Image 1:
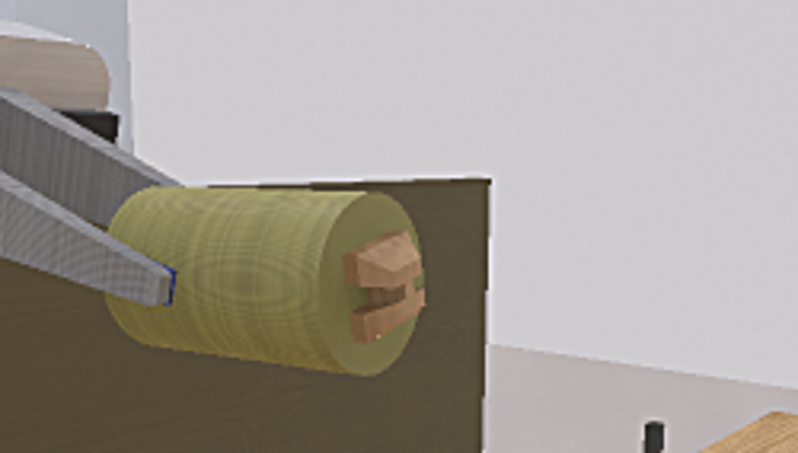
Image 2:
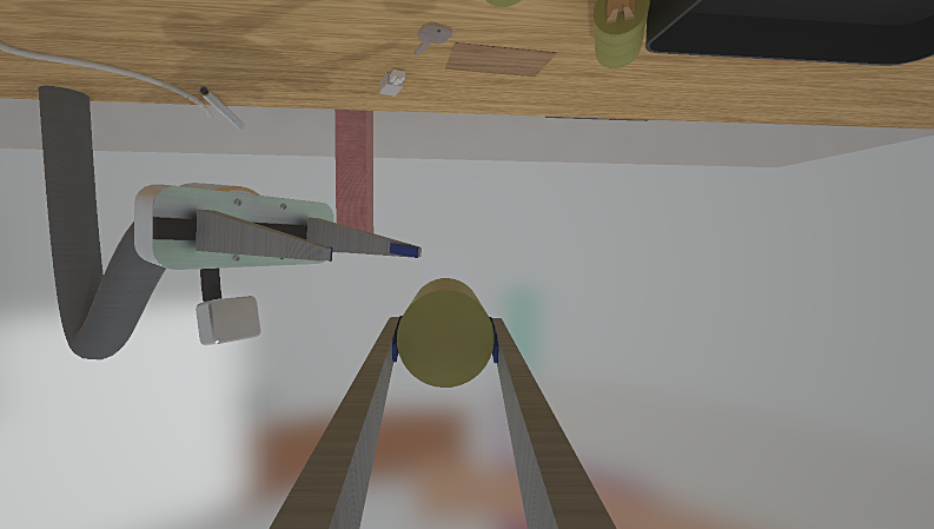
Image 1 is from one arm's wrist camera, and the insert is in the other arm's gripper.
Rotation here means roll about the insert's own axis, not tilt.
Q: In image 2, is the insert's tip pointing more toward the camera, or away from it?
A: away
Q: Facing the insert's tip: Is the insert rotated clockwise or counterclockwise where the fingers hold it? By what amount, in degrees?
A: counterclockwise, 12°
